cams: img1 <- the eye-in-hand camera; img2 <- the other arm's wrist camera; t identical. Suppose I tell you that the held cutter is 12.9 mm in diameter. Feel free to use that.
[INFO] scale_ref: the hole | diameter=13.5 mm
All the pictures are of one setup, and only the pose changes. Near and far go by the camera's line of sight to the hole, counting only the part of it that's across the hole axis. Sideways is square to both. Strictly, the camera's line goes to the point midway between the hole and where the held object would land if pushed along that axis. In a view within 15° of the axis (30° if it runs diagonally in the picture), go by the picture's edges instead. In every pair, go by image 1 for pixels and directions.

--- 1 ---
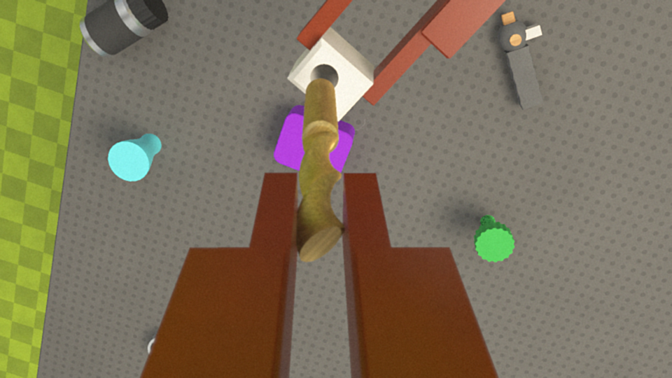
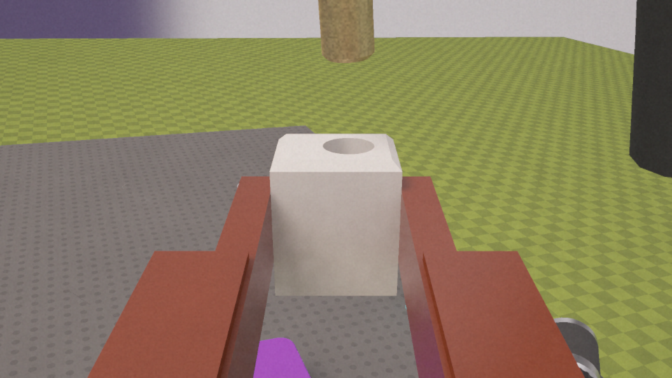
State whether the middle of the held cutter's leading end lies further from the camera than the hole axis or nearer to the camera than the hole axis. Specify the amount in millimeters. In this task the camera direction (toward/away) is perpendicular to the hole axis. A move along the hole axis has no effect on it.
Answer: Further, 0.2 mm
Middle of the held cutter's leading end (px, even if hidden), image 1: (320, 92)
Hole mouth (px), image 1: (324, 78)
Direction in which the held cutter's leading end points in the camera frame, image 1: [-0.02, -0.43, 0.90]

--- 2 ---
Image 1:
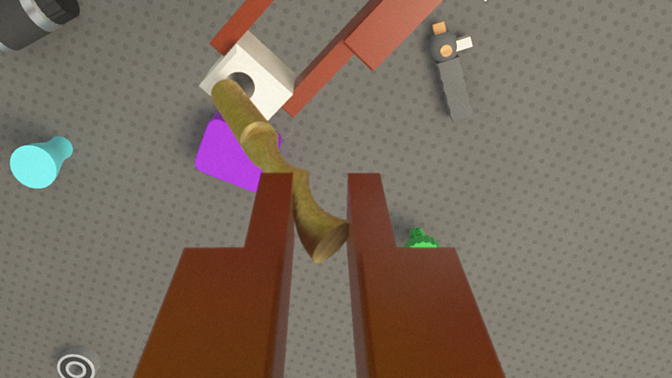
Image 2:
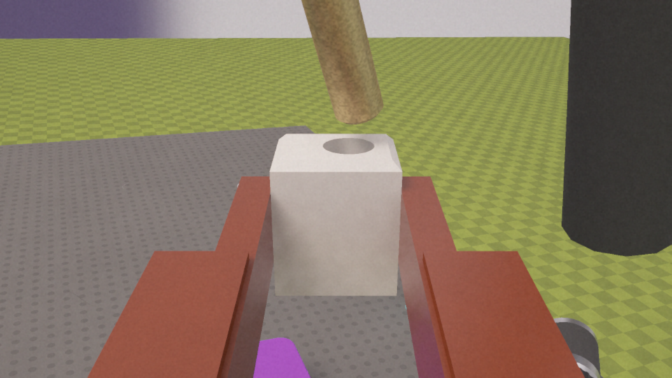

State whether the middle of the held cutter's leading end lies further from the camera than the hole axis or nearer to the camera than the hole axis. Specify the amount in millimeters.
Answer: Further, 2.8 mm
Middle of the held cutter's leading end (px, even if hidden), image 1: (225, 93)
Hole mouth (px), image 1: (239, 86)
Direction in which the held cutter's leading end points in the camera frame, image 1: [-0.35, -0.42, 0.84]

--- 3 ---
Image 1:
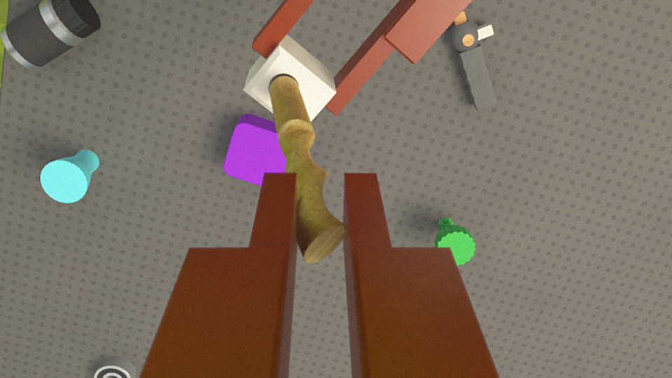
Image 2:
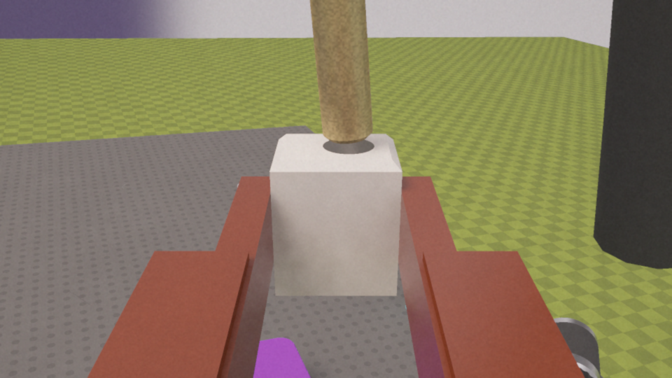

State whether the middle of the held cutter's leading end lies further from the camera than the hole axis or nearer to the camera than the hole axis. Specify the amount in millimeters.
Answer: Nearer, 0.1 mm
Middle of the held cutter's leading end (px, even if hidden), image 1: (284, 89)
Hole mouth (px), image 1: (283, 88)
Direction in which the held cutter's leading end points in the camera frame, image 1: [-0.15, -0.44, 0.89]
